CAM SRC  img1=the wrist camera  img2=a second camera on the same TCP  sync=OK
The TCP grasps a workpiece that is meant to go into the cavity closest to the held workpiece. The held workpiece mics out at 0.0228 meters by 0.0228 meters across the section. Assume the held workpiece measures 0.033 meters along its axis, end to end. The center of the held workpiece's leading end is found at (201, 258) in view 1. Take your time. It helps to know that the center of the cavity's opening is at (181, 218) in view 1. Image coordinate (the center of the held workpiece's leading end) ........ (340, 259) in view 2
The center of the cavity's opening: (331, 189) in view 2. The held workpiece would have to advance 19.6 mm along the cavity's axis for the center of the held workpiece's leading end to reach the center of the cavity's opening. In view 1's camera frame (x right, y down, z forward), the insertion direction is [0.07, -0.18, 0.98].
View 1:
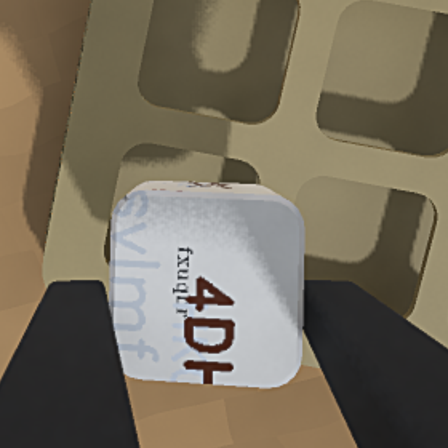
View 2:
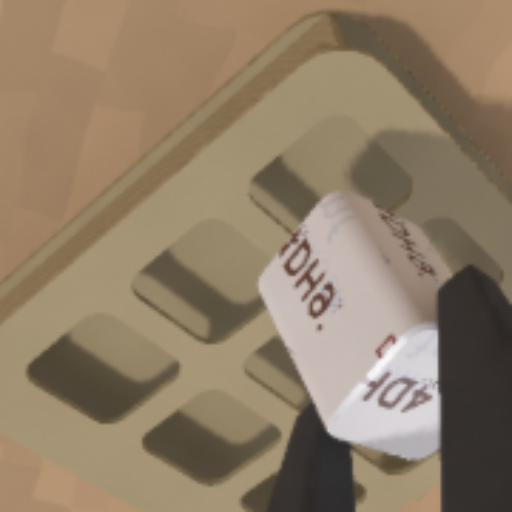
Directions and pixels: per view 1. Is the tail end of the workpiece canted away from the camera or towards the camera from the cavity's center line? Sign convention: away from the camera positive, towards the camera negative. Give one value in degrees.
-13

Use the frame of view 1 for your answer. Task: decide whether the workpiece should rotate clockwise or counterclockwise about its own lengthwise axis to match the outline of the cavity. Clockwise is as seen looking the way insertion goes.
Clockwise

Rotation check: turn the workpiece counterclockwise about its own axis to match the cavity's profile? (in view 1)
No

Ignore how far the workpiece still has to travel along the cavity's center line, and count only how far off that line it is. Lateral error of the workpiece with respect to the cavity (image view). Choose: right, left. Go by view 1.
Right

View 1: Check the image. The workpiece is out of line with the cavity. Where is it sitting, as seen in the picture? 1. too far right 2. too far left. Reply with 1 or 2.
1

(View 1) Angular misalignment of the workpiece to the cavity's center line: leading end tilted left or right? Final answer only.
Right

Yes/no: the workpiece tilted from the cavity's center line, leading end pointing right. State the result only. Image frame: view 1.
Yes

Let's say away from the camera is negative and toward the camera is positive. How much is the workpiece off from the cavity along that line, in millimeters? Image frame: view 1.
-0.9 mm

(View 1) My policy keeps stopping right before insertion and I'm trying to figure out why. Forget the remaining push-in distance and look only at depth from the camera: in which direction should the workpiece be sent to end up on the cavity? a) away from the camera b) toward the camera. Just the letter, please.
b

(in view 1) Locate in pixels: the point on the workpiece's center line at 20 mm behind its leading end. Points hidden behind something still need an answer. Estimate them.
(203, 274)

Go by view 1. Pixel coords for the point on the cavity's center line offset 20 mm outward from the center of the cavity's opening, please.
(193, 255)

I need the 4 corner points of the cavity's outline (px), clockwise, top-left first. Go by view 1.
(125, 138), (265, 164), (235, 296), (99, 270)

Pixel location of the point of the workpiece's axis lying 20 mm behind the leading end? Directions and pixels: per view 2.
(388, 339)

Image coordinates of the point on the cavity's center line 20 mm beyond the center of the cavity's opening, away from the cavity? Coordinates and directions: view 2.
(348, 256)

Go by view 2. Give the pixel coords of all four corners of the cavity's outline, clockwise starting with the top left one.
(237, 189), (339, 104), (423, 188), (325, 264)

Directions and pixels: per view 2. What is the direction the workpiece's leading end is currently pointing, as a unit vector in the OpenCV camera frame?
[-0.38, -0.66, 0.65]

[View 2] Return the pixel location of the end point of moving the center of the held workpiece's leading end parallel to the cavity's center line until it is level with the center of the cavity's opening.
(325, 192)

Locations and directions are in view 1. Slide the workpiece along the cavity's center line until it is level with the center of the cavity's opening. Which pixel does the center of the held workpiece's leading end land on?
(188, 221)
